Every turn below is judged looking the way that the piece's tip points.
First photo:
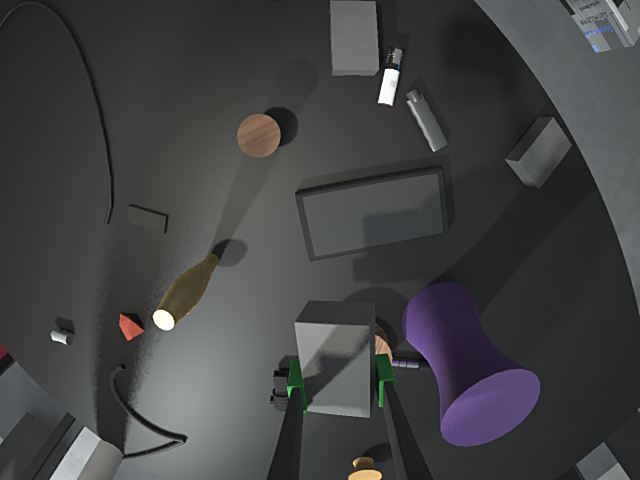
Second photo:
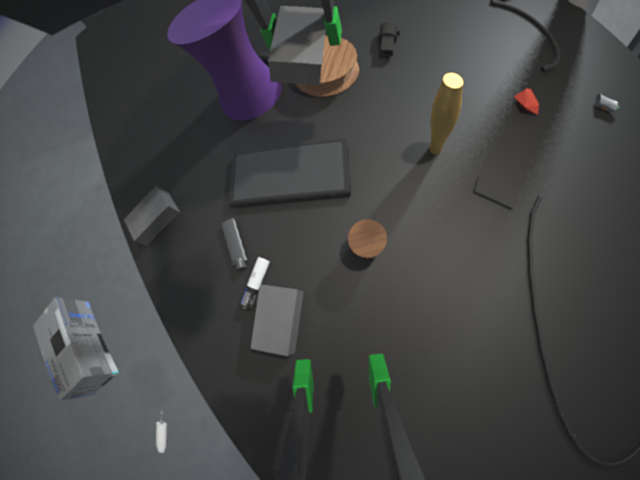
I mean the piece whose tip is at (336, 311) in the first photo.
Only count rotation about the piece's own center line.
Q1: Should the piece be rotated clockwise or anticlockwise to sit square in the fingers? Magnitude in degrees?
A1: 14 degrees clockwise
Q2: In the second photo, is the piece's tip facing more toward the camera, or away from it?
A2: Toward
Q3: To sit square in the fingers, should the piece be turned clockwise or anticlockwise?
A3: Clockwise
